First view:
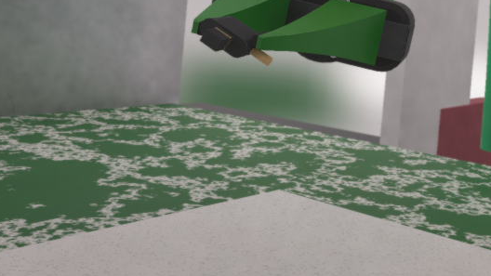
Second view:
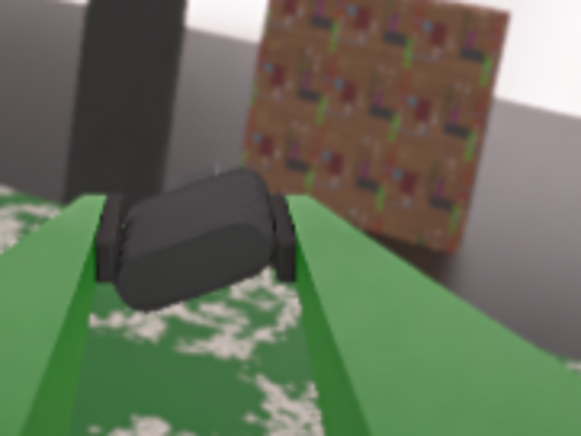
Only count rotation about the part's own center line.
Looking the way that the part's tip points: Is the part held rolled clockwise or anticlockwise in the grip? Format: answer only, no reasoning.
Anticlockwise
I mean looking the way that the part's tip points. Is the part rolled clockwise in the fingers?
No
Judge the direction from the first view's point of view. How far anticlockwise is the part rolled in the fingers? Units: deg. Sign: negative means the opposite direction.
-21
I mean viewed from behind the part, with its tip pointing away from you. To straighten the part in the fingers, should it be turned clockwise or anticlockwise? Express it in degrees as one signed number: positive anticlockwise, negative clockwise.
-21
